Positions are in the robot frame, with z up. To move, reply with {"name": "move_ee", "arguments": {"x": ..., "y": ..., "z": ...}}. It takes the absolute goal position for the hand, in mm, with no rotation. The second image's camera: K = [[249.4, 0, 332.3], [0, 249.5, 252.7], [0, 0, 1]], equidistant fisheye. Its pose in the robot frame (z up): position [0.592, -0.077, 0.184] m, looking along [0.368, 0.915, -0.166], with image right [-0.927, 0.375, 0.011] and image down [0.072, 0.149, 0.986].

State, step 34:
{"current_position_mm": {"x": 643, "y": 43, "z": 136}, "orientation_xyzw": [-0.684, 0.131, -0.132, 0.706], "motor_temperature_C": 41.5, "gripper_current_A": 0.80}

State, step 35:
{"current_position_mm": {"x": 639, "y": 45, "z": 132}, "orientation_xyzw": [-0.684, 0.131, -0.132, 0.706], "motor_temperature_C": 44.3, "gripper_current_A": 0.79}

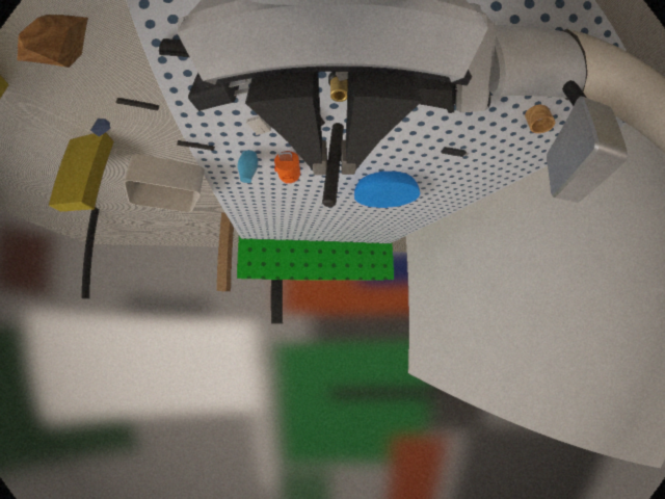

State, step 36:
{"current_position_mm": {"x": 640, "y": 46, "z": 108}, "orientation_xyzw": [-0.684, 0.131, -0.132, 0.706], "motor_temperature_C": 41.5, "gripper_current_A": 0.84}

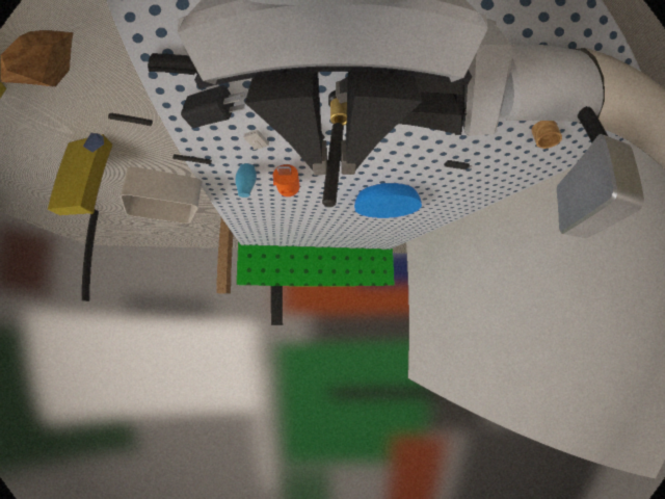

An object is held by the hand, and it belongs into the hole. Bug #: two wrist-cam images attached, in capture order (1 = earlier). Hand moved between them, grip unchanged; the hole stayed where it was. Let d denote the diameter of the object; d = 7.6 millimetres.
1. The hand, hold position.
{"name": "move_ee", "arguments": {"x": 640, "y": 46, "z": 108}}
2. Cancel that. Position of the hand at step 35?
{"x": 639, "y": 45, "z": 132}
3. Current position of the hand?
{"x": 640, "y": 46, "z": 108}
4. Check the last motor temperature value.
41.5 C
